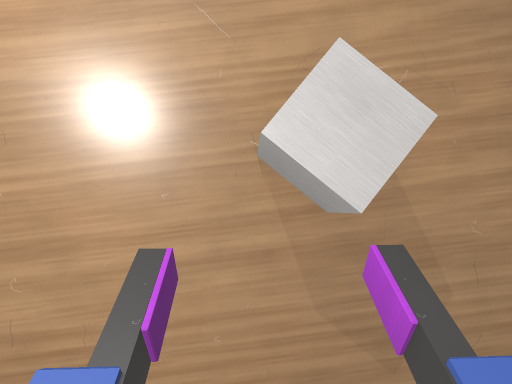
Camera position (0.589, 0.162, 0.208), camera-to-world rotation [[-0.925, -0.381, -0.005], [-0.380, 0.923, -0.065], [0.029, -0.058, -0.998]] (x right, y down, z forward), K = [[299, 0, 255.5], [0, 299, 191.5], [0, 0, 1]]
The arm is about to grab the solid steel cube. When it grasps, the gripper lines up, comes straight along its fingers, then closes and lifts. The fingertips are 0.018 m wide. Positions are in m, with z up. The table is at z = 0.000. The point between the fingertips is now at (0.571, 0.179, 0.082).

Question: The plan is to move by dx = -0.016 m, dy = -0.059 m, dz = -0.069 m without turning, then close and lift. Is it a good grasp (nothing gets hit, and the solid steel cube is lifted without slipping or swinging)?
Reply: No

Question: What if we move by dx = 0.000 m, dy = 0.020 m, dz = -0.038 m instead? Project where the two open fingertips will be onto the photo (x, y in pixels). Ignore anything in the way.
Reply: (178, 286) and (325, 283)

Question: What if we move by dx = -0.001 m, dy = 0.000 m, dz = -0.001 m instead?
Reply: (178, 263) and (366, 260)
